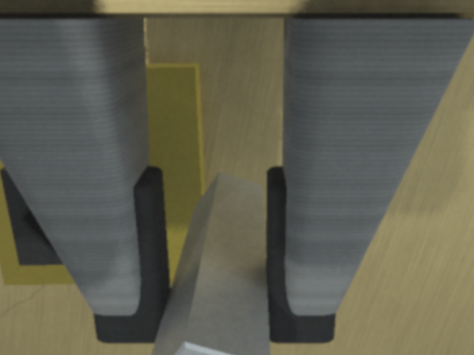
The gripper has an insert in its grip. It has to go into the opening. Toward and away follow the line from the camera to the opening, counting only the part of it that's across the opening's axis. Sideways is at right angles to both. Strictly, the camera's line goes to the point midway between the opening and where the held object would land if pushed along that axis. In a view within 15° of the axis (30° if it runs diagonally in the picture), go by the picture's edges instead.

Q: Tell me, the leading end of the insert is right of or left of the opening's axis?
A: Right
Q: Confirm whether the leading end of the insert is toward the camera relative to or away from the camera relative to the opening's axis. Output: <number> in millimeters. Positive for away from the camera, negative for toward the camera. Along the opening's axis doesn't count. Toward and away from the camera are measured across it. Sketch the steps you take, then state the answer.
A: Tip at [231, 206], opening at [61, 218]
Gap along the axis ≈ 9.7 mm
Pushed straight in, it lands at [233, 195]
Its miss has a component of 105.1 px toward the camera
Scale that way ≈ 3.82 px/mm
Offset = 105.1 / 3.82 = 27.5 mm
Final answer: -27.5
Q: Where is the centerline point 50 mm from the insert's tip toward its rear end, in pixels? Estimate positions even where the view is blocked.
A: [222, 298]
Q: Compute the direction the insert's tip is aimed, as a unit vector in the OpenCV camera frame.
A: [0.00, -0.47, 0.88]
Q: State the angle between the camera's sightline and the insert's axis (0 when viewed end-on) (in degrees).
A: 17°
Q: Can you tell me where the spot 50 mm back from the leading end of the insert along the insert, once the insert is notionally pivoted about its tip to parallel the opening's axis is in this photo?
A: [222, 298]
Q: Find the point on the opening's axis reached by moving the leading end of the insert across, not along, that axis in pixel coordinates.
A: [49, 231]
